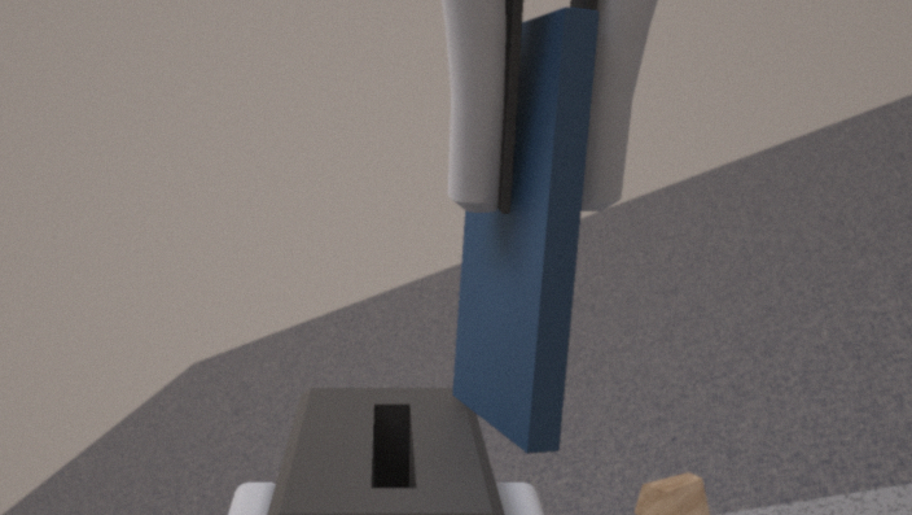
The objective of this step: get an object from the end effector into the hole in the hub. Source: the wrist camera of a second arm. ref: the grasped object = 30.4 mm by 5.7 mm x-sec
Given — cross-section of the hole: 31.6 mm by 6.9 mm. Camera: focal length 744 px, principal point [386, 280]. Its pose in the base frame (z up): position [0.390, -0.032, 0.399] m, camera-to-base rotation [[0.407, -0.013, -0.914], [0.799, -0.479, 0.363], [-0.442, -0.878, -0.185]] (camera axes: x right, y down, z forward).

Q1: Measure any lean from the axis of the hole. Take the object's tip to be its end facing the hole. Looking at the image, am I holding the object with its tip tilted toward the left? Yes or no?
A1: Yes
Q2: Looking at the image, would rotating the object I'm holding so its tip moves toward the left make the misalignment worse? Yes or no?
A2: Yes
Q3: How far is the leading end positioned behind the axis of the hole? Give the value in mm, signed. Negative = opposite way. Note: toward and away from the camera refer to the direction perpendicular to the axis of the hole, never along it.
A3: 6.0
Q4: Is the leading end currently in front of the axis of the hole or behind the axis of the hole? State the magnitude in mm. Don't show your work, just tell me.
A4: behind, 6.0 mm
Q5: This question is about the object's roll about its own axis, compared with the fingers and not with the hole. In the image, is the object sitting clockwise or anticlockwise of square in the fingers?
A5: anticlockwise
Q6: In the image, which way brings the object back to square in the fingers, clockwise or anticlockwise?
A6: clockwise
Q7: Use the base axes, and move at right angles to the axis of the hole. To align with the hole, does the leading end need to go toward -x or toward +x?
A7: -x
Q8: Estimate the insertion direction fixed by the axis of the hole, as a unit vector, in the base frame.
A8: [-0.24, -0.38, -0.90]
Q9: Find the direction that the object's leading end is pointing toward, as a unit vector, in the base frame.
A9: [-0.17, -0.46, -0.87]
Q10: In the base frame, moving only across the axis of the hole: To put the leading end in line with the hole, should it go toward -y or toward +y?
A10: -y
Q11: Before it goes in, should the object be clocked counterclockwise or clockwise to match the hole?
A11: clockwise
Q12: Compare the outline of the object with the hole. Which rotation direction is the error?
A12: Counterclockwise
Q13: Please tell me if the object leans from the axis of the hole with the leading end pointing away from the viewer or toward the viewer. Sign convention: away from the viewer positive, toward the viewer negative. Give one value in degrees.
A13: -6
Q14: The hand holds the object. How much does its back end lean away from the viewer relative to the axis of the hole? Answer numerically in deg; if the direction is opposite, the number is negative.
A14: 6
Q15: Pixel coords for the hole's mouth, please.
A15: [392, 441]
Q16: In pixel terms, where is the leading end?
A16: [500, 421]
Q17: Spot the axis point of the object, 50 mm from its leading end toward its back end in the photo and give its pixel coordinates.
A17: [523, 134]
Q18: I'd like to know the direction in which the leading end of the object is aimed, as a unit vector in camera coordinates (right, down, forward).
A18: [-0.05, 0.99, 0.15]
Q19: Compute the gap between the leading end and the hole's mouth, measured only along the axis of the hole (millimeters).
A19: 1.7 mm
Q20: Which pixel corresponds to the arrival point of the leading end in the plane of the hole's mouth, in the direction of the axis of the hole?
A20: [499, 430]
